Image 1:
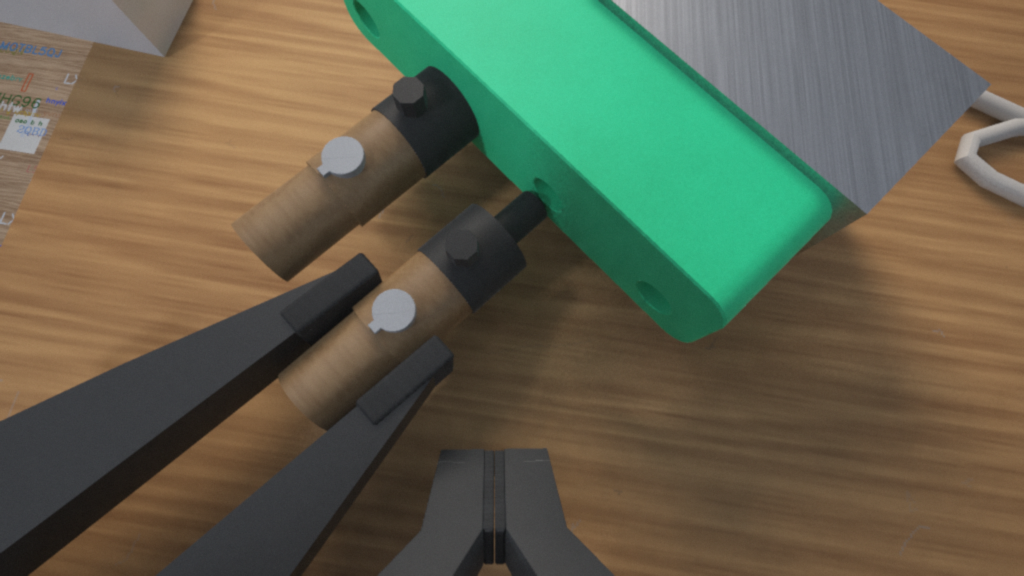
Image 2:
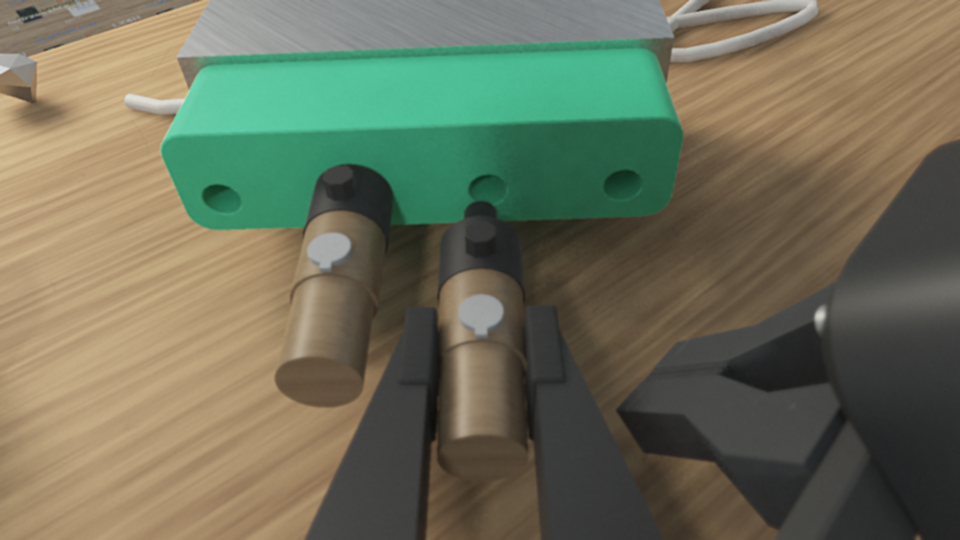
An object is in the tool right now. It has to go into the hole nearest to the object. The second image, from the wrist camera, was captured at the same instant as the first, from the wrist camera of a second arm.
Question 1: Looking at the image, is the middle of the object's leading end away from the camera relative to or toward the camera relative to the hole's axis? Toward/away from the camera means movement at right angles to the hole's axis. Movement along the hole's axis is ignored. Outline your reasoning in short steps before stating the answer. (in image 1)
Image 1: tip at [535, 204], hole at [547, 195]
Image 2: tip at [480, 212], hole at [487, 190]
Let g be the gap along the axis, d the offset away from image 1's camera, and s the offset downward in image 1
s ≈ -0.3 mm
In image 1 it looks 3.4 mm out along the axis: 0.94 g + 0.35 d = 3.4
In image 2 it looks 5.5 mm out along the axis: 0.63 g + 0.75 d + 0.21 s = 5.5
Solving: g = 1.2 mm, d = 6.4 mm
=> Away
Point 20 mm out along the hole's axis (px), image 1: [482, 251]
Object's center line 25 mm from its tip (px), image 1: [458, 271]
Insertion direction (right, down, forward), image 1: [0.73, -0.66, 0.18]
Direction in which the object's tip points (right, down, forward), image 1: [0.73, -0.66, 0.18]
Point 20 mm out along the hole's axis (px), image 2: [489, 246]
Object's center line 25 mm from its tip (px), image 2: [481, 285]
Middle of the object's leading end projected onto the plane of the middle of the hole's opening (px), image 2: [480, 209]
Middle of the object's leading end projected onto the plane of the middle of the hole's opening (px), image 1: [539, 200]
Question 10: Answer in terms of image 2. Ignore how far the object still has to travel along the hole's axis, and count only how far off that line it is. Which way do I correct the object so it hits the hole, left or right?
right
